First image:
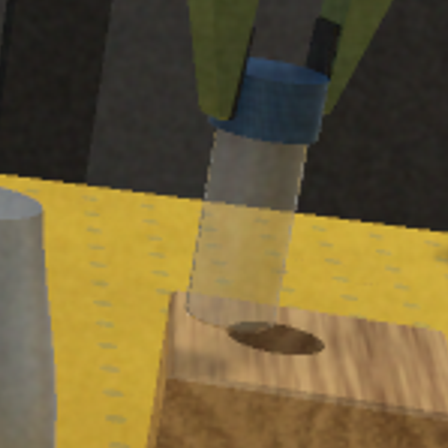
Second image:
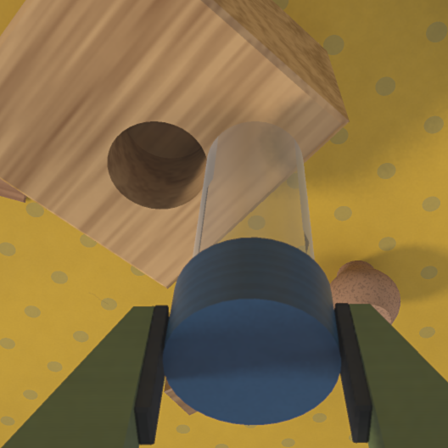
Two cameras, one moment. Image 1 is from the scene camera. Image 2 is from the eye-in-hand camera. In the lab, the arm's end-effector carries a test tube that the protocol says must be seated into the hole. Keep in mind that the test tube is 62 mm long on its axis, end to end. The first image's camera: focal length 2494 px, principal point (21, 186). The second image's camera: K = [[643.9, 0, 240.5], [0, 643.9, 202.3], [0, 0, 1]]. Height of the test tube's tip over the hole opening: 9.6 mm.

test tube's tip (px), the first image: (228, 318)
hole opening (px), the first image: (275, 338)
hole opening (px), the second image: (157, 167)
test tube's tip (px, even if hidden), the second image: (255, 163)
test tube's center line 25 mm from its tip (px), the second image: (253, 224)
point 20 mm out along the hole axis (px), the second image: (147, 211)
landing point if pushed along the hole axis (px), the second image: (254, 144)
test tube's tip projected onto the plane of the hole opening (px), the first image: (222, 355)
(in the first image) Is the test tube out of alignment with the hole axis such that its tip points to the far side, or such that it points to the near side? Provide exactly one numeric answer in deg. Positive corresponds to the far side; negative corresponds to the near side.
-1
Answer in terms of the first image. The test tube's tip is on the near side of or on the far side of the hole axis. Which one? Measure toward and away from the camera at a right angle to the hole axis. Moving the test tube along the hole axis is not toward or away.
near side
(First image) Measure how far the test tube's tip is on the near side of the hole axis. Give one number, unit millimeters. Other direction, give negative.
22
